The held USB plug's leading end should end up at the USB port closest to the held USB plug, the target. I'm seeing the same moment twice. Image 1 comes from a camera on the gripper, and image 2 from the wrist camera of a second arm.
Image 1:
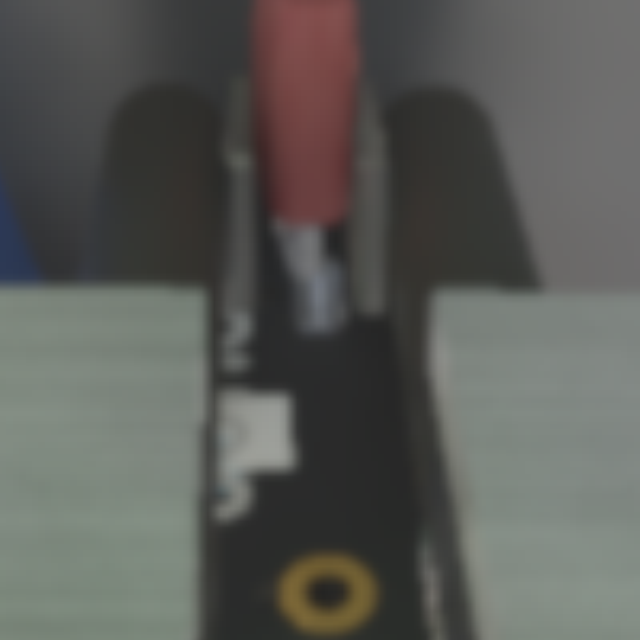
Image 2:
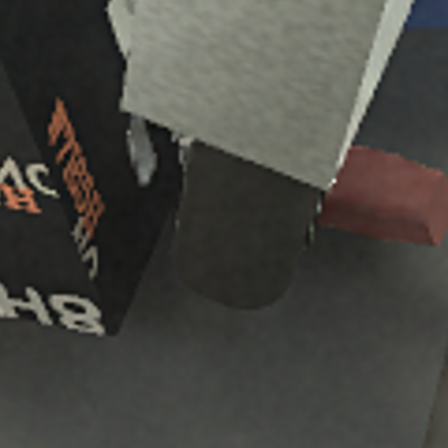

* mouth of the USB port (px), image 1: [319, 294]
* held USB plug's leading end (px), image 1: [297, 249]
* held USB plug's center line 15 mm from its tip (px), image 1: [302, 112]
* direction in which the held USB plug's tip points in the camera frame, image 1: [-0.02, 0.82, 0.57]
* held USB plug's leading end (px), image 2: [188, 149]
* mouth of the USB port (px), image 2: [140, 151]
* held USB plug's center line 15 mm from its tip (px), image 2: [318, 180]
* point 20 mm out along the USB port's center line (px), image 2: [316, 182]
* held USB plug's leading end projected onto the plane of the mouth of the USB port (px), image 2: [147, 142]
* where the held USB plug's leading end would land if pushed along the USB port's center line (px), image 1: [299, 289]
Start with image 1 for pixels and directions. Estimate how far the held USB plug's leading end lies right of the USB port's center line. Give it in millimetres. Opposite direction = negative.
-1.8
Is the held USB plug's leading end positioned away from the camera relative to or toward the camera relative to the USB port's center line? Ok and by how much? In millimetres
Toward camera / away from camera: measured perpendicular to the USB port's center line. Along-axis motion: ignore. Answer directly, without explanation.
0.7 mm away
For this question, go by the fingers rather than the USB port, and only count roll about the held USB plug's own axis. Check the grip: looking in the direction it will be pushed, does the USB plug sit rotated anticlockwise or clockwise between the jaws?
It sits rotated anticlockwise between the jaws.
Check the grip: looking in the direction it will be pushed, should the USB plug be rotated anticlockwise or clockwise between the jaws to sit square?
It should be rotated clockwise between the jaws.
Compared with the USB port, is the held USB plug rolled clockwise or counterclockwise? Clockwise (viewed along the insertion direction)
counterclockwise
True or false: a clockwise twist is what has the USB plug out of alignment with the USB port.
False
